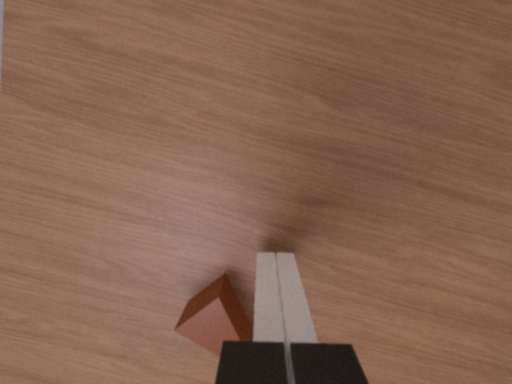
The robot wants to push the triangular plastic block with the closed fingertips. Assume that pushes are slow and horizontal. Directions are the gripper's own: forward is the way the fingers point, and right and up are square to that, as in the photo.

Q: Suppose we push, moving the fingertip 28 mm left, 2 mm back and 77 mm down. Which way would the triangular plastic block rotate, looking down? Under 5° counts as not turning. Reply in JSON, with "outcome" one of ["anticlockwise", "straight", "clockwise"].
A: {"outcome": "clockwise"}

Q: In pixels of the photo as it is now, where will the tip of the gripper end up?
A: (235, 352)

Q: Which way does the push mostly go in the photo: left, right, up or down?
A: down

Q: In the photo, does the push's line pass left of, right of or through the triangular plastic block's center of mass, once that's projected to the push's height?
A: Right of it
